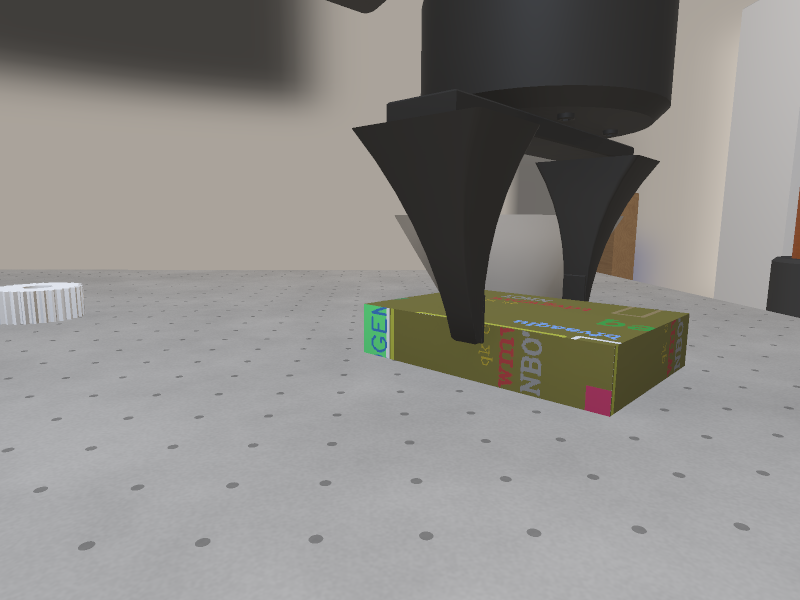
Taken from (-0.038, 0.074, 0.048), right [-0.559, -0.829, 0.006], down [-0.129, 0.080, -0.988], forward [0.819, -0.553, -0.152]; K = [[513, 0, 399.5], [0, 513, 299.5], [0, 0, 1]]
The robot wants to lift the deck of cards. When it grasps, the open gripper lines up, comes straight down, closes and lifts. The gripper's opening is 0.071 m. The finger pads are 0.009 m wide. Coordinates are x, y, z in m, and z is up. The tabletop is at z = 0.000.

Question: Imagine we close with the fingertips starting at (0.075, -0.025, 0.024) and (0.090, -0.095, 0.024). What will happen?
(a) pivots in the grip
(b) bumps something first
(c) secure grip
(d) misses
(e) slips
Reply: d
